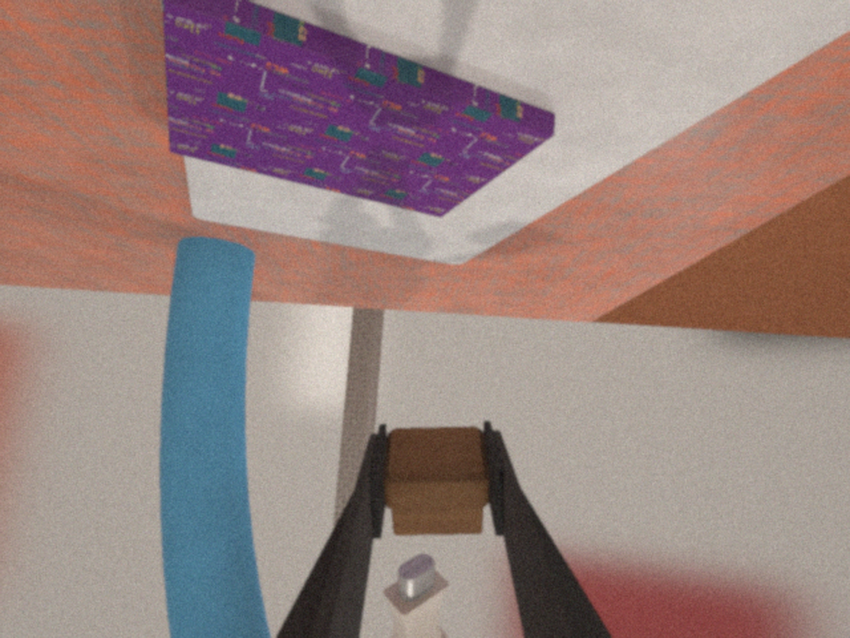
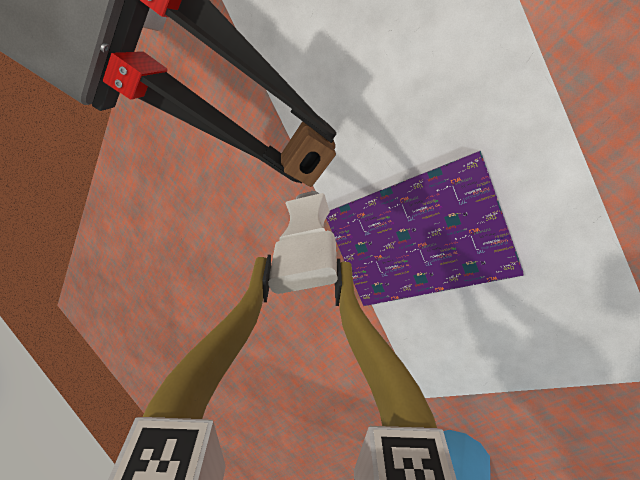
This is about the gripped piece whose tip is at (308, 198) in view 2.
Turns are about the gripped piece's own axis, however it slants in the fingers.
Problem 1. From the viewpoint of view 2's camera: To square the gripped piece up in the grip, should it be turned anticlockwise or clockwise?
Clockwise
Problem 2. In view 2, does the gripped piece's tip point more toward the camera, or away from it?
Away
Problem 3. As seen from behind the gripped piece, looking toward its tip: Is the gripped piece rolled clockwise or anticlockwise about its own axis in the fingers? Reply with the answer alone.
Anticlockwise
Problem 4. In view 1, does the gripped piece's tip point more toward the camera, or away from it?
Toward
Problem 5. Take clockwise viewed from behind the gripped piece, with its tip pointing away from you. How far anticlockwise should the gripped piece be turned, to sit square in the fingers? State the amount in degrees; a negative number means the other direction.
-19
